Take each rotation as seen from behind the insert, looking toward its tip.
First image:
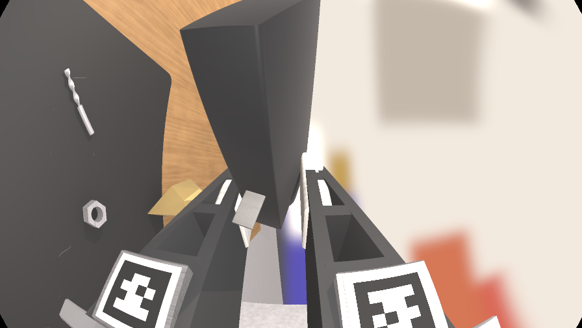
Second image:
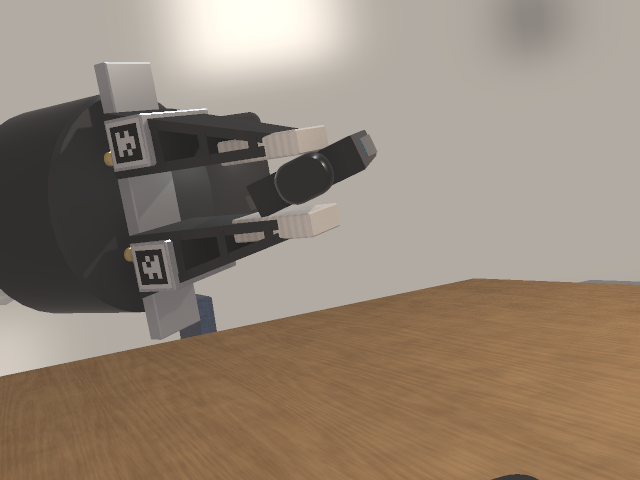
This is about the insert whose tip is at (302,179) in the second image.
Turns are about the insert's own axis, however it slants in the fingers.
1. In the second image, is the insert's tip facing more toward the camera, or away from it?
Toward
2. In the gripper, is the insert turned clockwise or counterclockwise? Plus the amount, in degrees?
Clockwise, 17°
